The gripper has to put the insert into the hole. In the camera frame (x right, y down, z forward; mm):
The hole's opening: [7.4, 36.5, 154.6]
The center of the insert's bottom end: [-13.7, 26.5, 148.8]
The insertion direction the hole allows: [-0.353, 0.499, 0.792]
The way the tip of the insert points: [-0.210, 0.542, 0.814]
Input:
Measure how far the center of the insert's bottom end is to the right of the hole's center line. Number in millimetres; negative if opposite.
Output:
-23.4
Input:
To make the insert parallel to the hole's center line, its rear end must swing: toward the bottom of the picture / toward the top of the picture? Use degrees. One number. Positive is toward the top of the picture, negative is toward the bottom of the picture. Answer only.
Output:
-1
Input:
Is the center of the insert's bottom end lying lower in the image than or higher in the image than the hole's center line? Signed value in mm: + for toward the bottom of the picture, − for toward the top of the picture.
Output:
-5.4
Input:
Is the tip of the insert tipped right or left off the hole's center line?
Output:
right
